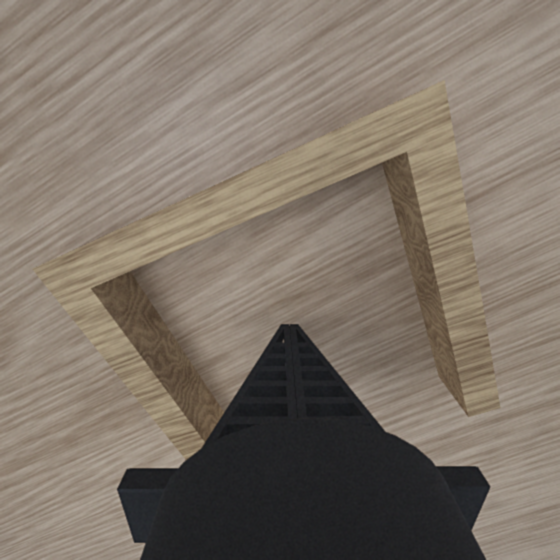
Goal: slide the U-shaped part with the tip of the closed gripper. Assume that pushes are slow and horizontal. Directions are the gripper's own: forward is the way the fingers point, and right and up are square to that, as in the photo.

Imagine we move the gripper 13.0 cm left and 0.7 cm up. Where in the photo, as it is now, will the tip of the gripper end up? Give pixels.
[38, 318]

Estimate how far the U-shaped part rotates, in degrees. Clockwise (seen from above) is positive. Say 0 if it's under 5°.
9
